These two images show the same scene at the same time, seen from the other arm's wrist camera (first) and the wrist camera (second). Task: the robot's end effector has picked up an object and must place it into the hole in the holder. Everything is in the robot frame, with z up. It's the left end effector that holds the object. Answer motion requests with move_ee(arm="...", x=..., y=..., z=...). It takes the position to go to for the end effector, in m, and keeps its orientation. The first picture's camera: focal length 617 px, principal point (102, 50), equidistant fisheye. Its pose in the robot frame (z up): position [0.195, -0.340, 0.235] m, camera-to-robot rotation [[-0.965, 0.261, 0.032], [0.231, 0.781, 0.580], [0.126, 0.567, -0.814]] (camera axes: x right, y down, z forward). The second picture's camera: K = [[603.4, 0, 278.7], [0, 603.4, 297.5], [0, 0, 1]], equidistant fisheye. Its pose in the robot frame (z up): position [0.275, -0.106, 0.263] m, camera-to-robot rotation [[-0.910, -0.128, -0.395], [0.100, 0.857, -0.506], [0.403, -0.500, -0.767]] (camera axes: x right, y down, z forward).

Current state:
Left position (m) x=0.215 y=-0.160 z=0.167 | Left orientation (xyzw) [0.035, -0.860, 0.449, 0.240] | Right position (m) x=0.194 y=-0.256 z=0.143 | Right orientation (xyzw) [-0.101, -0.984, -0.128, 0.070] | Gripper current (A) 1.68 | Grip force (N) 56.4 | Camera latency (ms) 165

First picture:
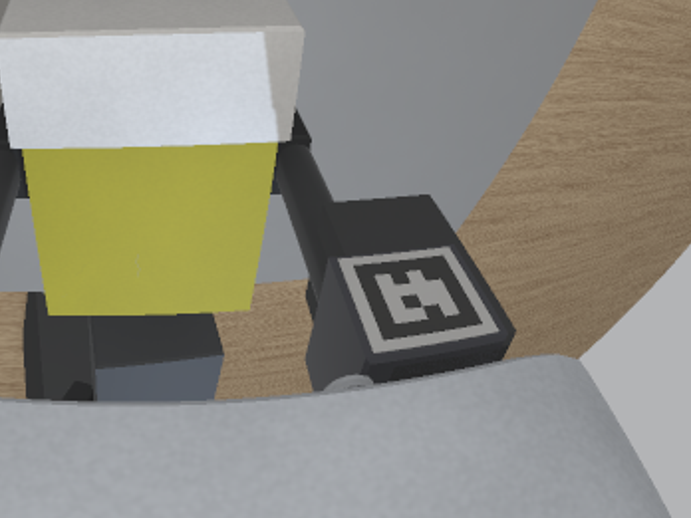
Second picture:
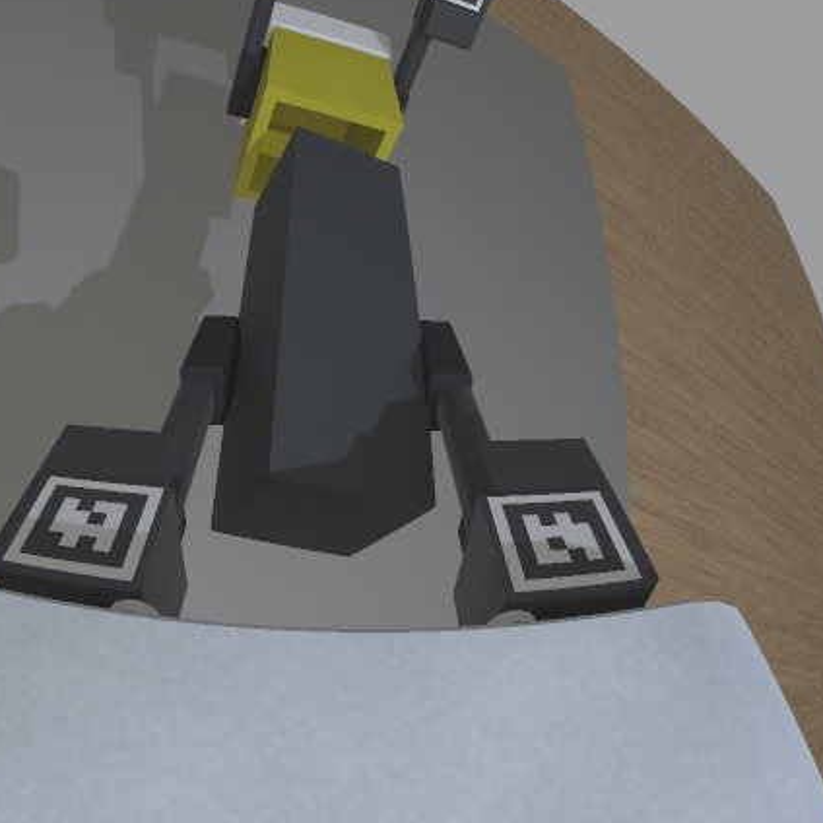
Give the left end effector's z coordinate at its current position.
0.167 m
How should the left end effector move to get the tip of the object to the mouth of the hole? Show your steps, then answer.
Now at x=0.215 y=-0.160 z=0.167
Move by x=-0.003 y=-0.017 z=-0.008
x: 0.215 - 0.003 = 0.212
y: -0.160 - 0.017 = -0.177
z: 0.167 - 0.008 = 0.159
Answer: move_ee(arm="left", x=0.212, y=-0.177, z=0.159)
